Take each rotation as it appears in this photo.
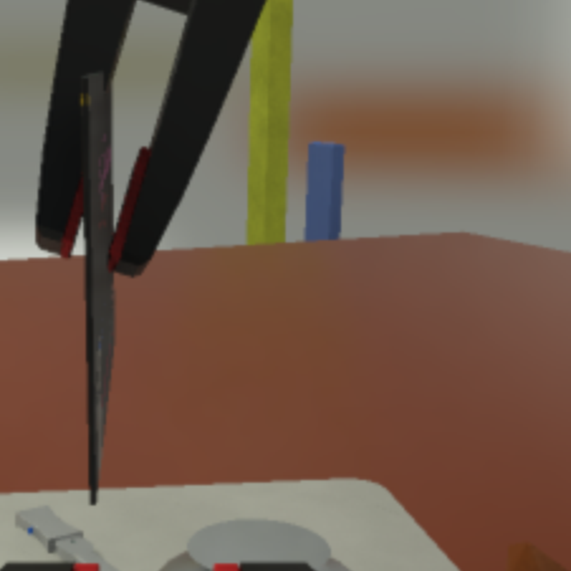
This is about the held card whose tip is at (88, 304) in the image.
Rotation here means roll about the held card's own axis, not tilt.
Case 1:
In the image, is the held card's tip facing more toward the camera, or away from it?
toward

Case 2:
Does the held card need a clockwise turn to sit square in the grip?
yes

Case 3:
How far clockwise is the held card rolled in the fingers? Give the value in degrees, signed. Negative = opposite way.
-17.2
